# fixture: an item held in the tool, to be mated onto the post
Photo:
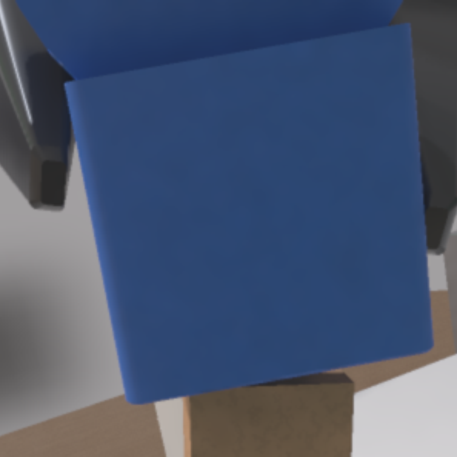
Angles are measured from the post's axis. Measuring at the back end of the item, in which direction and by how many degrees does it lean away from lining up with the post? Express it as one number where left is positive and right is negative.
+8°
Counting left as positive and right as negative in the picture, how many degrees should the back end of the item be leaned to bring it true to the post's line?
-8°
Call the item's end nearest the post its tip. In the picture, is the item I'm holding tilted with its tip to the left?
No
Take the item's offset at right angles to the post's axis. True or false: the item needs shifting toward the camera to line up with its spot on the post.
False
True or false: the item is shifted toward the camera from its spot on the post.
True
